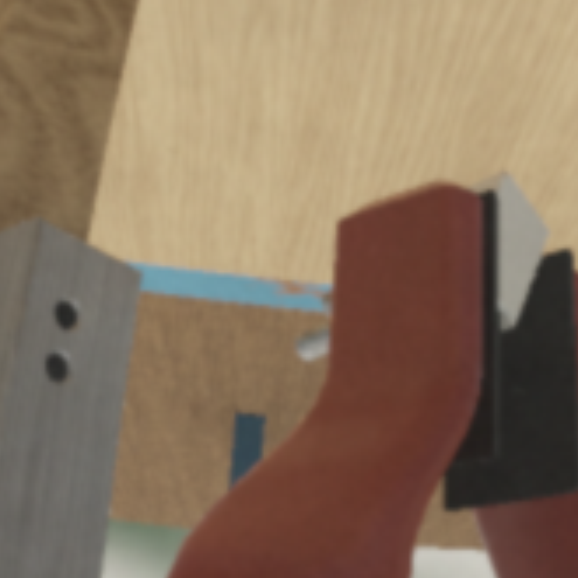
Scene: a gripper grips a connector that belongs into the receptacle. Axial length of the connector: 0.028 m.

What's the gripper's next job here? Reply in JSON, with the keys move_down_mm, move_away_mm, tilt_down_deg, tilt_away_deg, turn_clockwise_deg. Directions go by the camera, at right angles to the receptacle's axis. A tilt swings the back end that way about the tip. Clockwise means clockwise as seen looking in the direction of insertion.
{"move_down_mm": -6.0, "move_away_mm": -2.3, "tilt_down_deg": 7, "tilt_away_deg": 1, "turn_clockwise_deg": -32}
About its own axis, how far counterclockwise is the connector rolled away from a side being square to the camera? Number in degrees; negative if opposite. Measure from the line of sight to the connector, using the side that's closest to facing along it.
24
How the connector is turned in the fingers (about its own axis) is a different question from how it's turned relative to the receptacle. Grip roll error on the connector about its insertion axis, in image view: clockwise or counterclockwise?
clockwise
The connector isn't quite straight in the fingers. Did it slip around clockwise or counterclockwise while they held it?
It slipped around clockwise, 32 degrees.
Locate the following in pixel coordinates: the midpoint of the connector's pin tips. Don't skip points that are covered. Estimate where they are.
(317, 326)
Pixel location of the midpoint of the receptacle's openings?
(63, 340)
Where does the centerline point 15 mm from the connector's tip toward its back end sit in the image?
(416, 284)
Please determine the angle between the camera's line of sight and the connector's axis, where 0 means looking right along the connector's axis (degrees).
51
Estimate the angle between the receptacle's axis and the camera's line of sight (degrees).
39
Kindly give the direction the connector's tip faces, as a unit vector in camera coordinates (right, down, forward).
[-0.78, 0.43, 0.46]
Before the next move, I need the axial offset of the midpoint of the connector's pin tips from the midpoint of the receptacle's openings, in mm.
43
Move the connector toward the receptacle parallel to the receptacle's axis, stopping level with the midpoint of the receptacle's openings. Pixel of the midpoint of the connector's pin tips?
(86, 378)
